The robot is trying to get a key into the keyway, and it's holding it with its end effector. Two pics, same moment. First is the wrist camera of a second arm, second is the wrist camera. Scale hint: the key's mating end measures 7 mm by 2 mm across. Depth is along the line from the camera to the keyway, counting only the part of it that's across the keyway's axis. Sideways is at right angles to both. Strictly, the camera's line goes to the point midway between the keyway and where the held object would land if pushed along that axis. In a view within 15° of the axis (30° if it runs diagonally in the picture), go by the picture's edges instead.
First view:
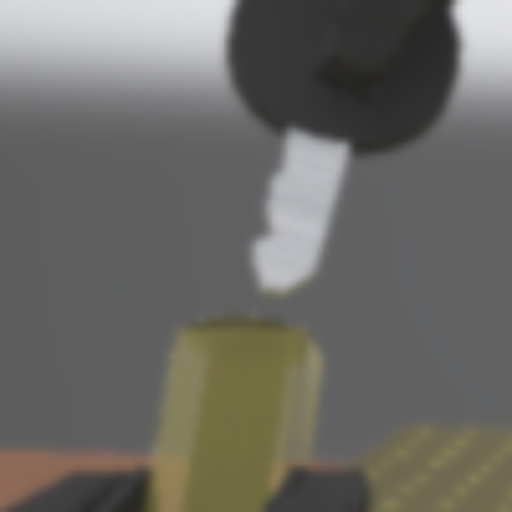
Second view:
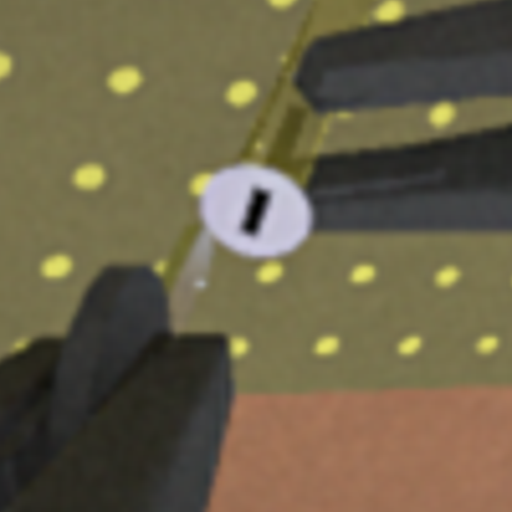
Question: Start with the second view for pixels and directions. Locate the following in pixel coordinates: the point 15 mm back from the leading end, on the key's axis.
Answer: [167, 311]
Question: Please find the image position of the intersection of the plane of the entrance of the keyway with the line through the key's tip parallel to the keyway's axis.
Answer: [222, 200]
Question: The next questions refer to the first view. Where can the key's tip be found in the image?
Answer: [272, 291]
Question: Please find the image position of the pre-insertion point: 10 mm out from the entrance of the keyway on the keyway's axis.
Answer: [265, 255]
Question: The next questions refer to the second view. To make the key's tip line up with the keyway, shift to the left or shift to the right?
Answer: right
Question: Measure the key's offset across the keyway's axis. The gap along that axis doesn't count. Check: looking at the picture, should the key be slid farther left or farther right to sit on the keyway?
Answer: Farther right
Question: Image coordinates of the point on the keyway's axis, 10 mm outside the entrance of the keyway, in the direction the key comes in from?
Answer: [233, 263]
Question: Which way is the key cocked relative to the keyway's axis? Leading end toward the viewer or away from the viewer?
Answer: away
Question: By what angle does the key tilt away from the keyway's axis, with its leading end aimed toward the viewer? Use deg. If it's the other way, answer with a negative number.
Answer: -8
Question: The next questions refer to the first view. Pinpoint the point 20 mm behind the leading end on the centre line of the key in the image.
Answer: [319, 134]
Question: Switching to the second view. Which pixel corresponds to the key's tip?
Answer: [203, 239]
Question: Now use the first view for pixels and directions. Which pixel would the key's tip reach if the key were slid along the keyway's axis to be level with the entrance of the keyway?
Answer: [262, 358]
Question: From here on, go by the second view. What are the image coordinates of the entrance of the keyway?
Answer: [255, 211]
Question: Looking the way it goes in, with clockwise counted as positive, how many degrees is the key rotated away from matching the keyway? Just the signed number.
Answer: -19
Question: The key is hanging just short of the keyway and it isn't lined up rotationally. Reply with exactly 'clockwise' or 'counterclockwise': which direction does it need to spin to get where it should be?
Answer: clockwise
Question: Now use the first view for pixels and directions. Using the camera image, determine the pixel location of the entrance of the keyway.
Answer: [251, 342]
